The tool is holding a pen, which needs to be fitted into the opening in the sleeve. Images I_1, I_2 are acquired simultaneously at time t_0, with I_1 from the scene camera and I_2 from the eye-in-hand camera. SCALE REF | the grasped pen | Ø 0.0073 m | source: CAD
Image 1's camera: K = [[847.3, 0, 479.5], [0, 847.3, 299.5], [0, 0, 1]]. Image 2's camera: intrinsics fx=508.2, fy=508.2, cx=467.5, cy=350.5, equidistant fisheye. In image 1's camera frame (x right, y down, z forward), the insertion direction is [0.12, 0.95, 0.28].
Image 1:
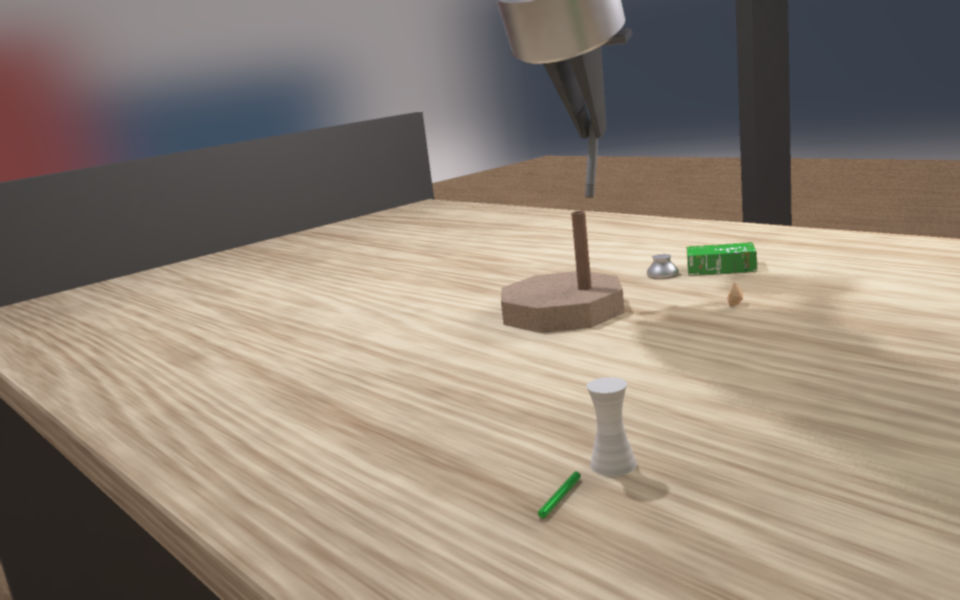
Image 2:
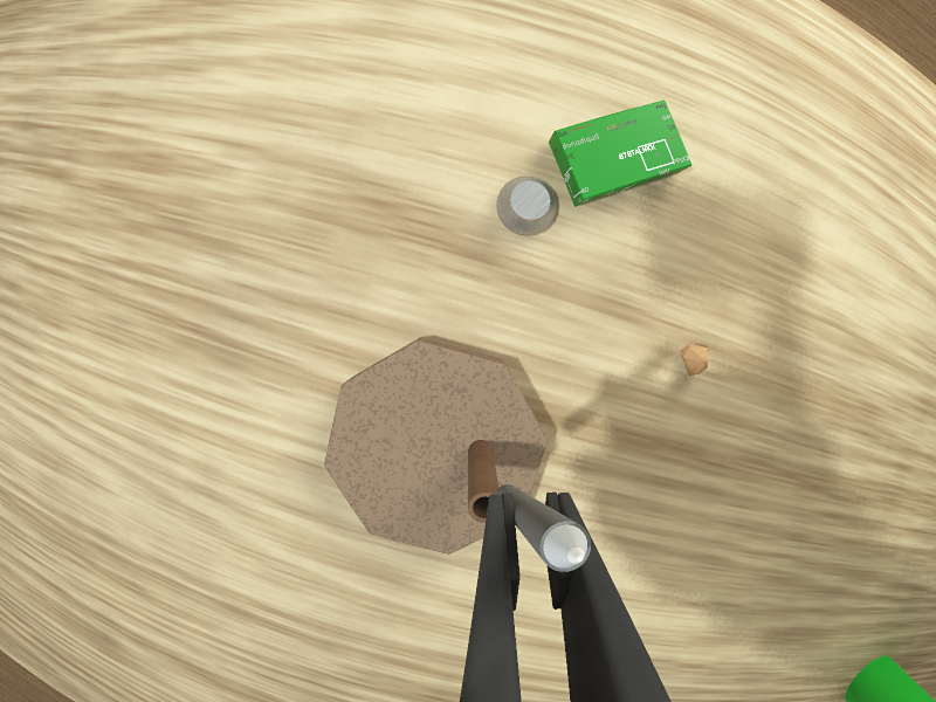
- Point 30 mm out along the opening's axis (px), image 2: [488, 550]
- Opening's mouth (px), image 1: [578, 212]
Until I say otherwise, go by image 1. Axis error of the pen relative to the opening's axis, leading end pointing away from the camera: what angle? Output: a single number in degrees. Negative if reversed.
-16.0
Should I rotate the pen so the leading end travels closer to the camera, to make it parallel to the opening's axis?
No
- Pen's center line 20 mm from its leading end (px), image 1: [591, 172]
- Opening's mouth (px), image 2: [484, 508]
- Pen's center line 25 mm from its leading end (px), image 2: [515, 502]
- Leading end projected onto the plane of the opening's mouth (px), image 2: [504, 484]
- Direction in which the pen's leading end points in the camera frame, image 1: [-0.06, 1.00, 0.02]
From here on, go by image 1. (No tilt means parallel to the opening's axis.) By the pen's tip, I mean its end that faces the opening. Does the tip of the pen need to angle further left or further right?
Further right
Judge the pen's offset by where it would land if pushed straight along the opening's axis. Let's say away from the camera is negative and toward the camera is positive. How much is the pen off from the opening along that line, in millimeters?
-5 mm
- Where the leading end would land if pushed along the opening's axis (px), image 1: [590, 209]
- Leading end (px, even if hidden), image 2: [507, 495]
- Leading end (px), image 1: [589, 197]
